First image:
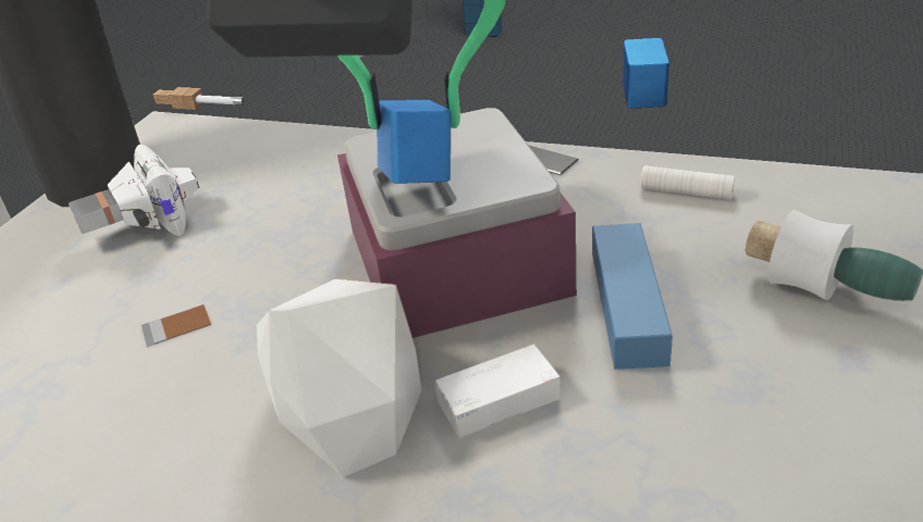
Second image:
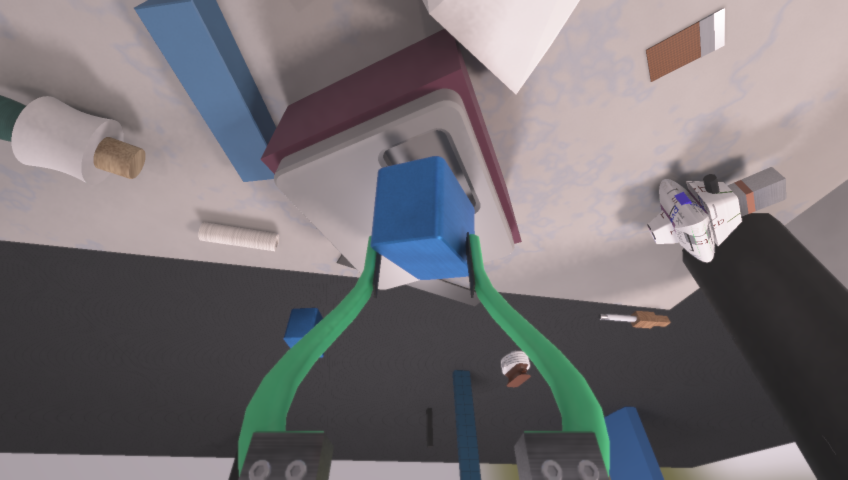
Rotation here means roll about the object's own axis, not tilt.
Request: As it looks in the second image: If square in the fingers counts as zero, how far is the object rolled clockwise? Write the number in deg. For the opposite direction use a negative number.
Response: -23
